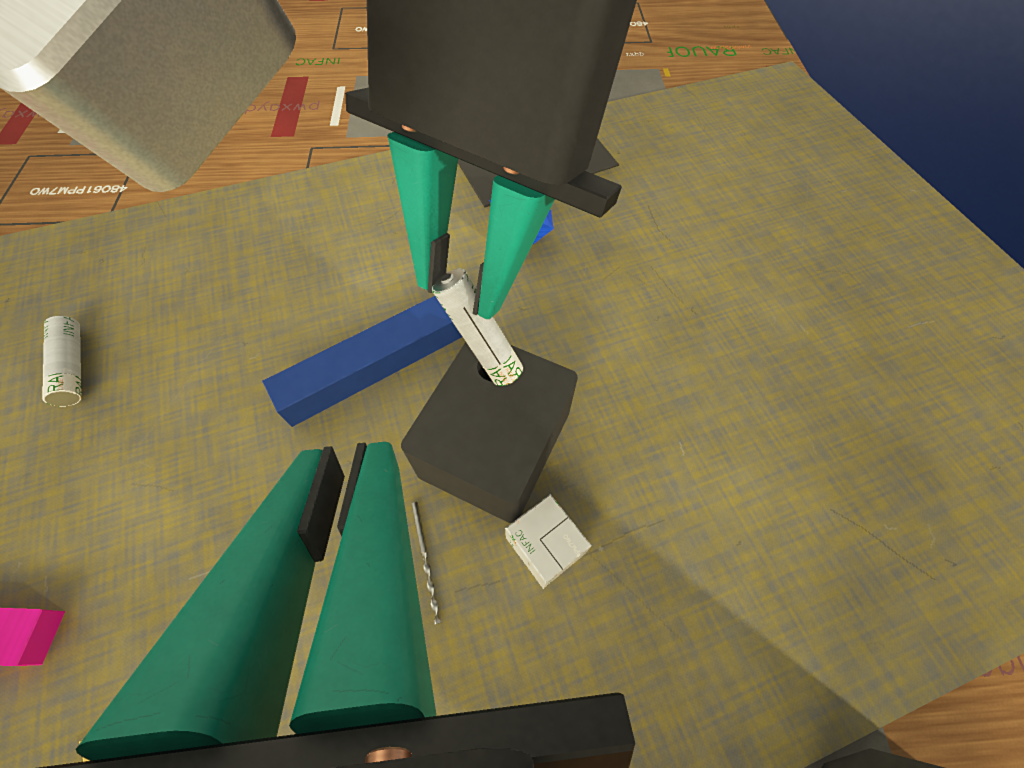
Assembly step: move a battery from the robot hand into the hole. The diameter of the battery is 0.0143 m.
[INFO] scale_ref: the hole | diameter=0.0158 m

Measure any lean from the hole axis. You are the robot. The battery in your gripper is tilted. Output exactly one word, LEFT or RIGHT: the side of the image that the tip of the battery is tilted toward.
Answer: RIGHT

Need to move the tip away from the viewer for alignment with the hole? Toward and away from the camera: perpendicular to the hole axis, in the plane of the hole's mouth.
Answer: Yes

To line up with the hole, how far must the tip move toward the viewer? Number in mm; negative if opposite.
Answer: -10.2

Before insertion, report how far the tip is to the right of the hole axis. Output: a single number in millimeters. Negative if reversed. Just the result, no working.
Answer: 5.9

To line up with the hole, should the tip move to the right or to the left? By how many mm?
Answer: 5.9 mm left

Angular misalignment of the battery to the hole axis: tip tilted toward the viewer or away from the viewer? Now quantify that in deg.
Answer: 21° toward

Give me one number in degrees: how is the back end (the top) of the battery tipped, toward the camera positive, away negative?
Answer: -21°
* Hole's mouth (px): [494, 366]
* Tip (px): [508, 374]
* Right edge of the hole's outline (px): [511, 365]
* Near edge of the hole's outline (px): [494, 381]
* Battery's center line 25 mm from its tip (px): [480, 330]
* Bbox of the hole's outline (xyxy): [477, 351, 511, 381]
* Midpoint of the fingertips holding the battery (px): [458, 298]
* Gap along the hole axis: 10.4 mm
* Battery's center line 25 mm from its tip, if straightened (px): [507, 341]
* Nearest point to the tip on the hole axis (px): [493, 354]
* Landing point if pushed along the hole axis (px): [508, 385]
